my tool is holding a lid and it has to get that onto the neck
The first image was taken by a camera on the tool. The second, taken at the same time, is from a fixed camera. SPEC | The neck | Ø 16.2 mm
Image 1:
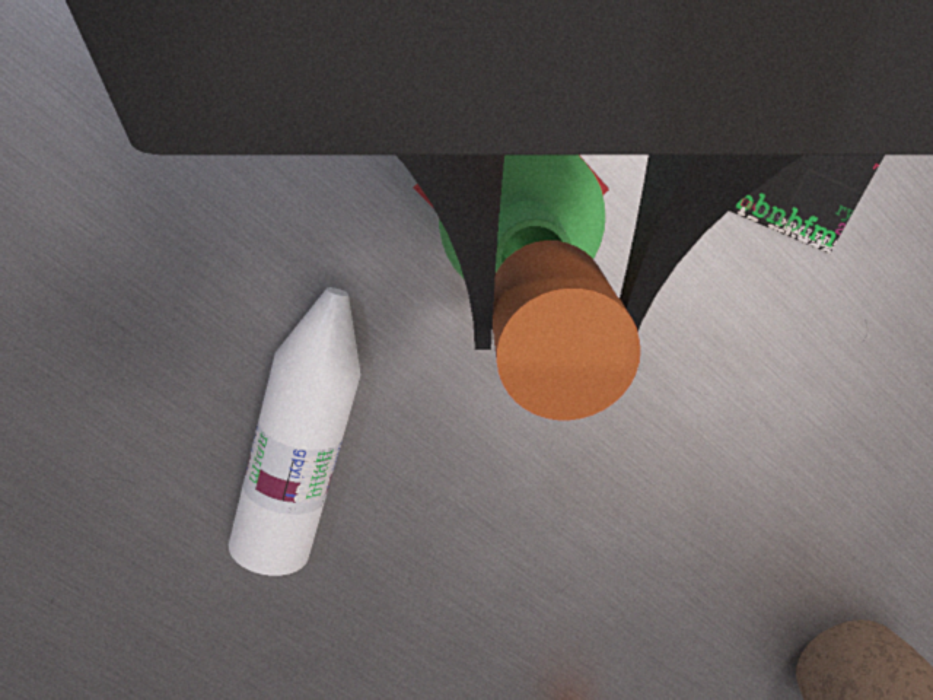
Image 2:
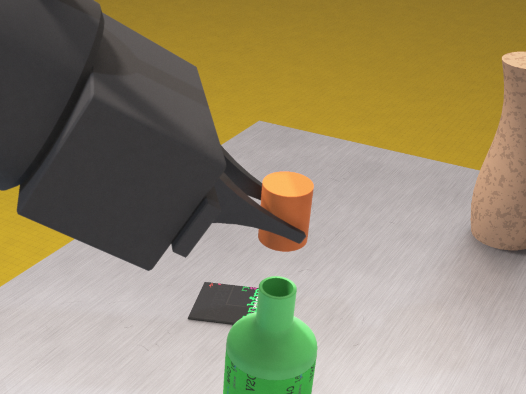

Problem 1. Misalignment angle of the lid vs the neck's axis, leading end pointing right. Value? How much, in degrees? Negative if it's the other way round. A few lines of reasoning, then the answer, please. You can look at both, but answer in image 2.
Leading end at [282, 238]
20 mm back along its center line: [286, 195]
If it were straight, that would be at [286, 196]
The difference has a component of 0.0 px left
At about 2.54 px/mm, that's 0.0 / 2.54 = 0.0 mm
Its rear end leans asin(0.0 / 20) = 0° that way
=> 0

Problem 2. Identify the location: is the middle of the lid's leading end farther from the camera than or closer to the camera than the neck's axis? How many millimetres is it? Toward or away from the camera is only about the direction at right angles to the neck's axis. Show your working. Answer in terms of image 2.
Image 2: leading end at [282, 238], neck at [277, 287]
Image 1: leading end at [547, 297], neck at [534, 257]
Let g be the gap along the axis, d the offset away from image 2's camera, and s the offset to the right in image 2
s ≈ -0.1 mm
In image 2 it looks 19.9 mm out along the axis: 0.8 g + 0.6 d = 19.9
In image 1 it looks 0.1 mm across the axis (right is positive): 0.82 d - 0.57 s = 0.1
Solving: g = 24.8 mm, d = 0.1 mm
=> 0.1 mm farther
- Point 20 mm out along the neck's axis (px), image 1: [544, 289]
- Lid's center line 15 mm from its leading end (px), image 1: [559, 329]
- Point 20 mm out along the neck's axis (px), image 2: [281, 247]
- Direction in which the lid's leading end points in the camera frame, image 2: [-0.07, 0.86, 0.50]
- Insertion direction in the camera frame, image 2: [-0.07, 0.86, 0.51]
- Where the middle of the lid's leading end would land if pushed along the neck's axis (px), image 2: [277, 287]
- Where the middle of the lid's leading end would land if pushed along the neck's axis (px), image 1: [534, 257]
